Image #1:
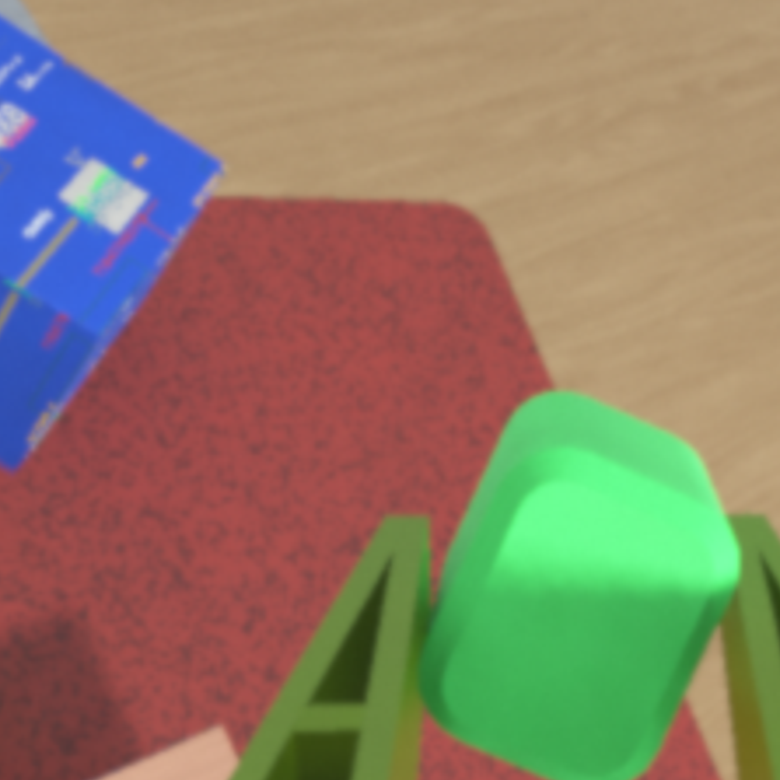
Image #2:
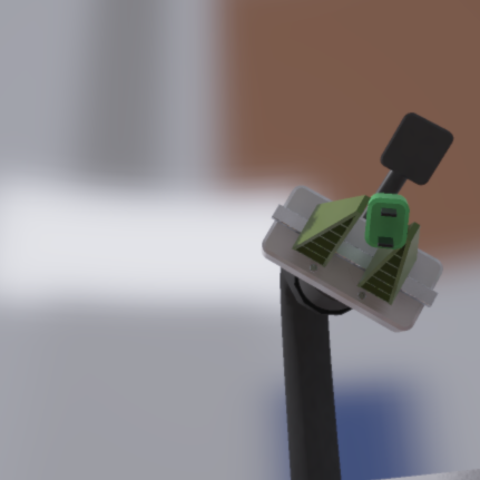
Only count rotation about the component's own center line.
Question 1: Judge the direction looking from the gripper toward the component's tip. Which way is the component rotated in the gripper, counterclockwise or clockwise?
Clockwise
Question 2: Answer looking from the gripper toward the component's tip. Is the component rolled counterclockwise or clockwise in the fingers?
Clockwise
